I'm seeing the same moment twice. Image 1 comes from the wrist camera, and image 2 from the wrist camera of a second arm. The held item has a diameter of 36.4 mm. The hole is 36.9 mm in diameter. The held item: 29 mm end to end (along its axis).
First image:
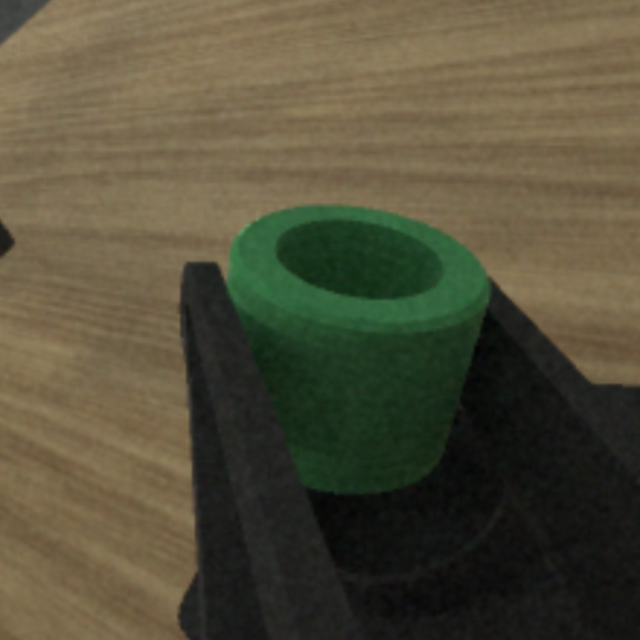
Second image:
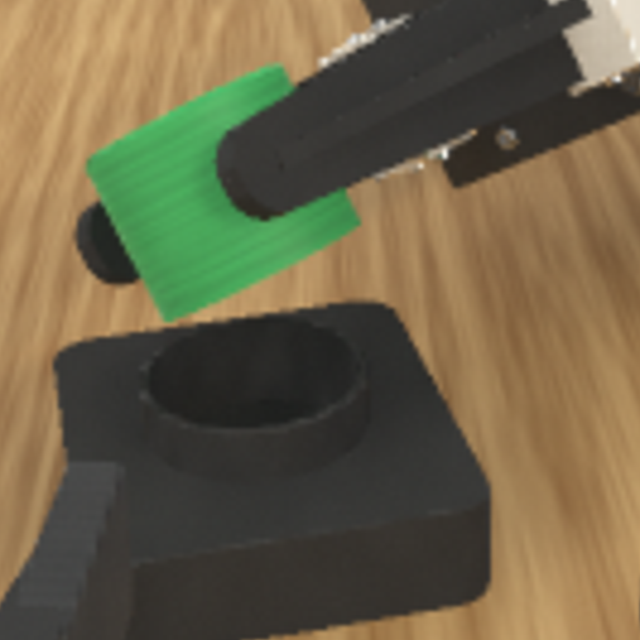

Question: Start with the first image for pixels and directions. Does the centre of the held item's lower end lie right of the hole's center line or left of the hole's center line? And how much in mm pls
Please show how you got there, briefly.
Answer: Leading end at (325, 414), hole at (389, 482)
Gap along the axis ≈ 19.9 mm
Pushed straight in, it lands at (369, 491)
Its miss has a component of 22.0 px left
Scale that way ≈ 5.99 px/mm
Offset = 22.0 / 5.99 = 3.7 mm
So: left, 3.7 mm
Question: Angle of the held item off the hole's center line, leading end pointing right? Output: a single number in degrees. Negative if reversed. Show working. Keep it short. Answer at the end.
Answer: Leading end at (325, 414)
20 mm back along its center line: (346, 310)
If it were straight, that would be at (275, 326)
The difference has a component of 70.5 px right
At about 6.79 px/mm, that's 70.5 / 6.79 = 10.4 mm
Its upper end leans asin(10.4 / 20) = 31° that way, so its leading end points left
So: -31
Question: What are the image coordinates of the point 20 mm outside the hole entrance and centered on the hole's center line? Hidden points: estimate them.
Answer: (346, 403)
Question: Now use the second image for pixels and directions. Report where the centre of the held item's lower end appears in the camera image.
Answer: (262, 272)
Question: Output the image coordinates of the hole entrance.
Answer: (253, 370)
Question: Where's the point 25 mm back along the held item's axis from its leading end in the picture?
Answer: (193, 135)
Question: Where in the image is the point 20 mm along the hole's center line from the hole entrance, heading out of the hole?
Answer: (244, 267)
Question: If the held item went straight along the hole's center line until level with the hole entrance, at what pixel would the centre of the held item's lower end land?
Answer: (270, 376)
